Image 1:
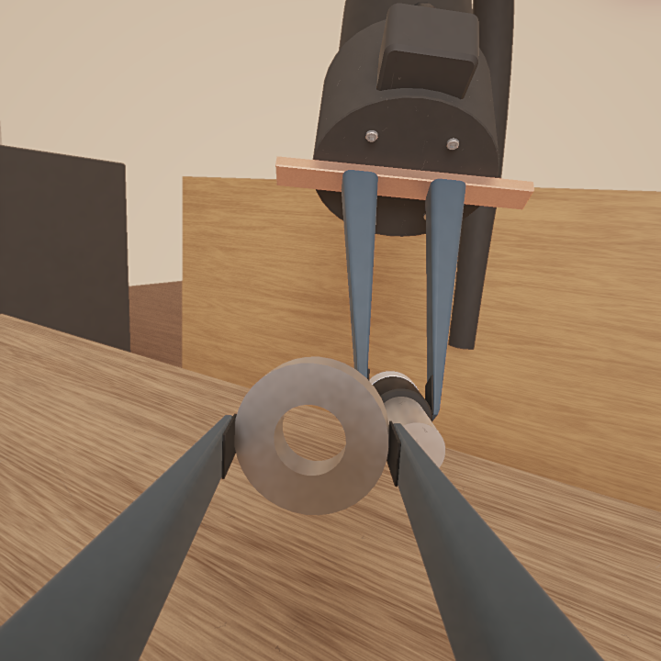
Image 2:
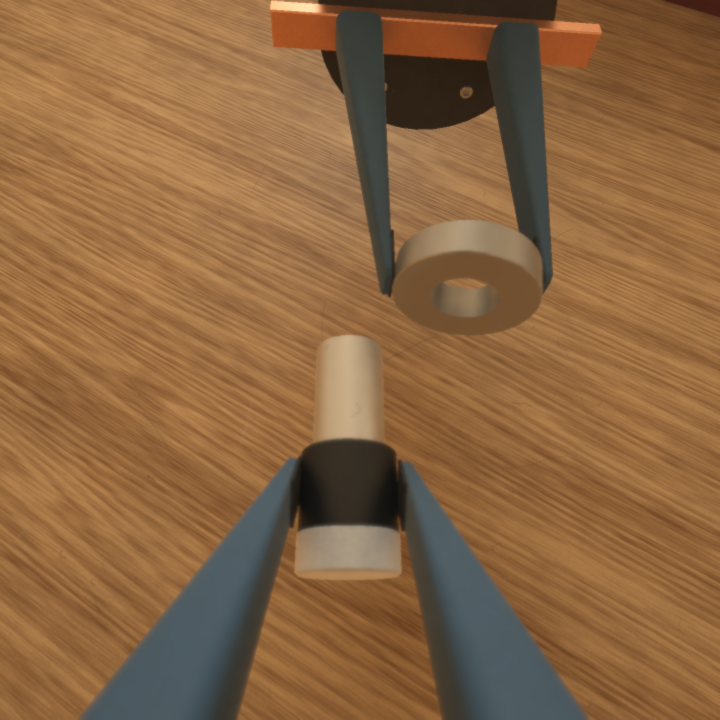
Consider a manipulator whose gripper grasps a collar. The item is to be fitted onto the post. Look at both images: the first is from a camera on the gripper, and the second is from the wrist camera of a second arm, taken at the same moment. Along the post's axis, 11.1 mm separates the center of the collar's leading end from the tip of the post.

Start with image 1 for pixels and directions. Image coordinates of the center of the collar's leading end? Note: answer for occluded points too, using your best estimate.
(315, 428)
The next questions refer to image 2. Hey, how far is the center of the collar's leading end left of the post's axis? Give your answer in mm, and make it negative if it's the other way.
-29.9
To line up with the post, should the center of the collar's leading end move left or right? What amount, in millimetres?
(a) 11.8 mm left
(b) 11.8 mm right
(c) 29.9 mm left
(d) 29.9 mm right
c
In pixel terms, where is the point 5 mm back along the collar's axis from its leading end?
(465, 282)
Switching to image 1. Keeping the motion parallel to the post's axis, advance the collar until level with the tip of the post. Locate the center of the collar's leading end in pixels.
(316, 414)
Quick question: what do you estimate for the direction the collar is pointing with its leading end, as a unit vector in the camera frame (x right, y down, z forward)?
[0.13, -0.11, 0.98]
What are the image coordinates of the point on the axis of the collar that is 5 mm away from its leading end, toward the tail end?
(312, 434)
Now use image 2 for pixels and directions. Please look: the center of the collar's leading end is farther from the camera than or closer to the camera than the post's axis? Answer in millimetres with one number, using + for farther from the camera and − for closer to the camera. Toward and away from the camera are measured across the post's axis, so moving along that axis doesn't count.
-4.2
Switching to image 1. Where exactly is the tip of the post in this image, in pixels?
(415, 451)
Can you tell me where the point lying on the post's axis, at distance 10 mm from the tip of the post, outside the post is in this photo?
(423, 466)
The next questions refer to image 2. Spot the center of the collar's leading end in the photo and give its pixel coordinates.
(464, 298)
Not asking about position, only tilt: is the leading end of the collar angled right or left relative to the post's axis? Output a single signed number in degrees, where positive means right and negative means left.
-9
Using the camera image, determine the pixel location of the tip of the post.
(349, 351)
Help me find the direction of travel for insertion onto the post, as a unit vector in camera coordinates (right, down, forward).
[0.00, 0.89, -0.45]
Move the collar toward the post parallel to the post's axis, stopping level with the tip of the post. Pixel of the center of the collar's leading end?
(469, 337)
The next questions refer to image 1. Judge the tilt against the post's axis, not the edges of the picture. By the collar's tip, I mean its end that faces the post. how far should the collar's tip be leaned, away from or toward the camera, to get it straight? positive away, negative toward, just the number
-4°
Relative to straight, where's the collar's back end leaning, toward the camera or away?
It's leaning toward the camera.
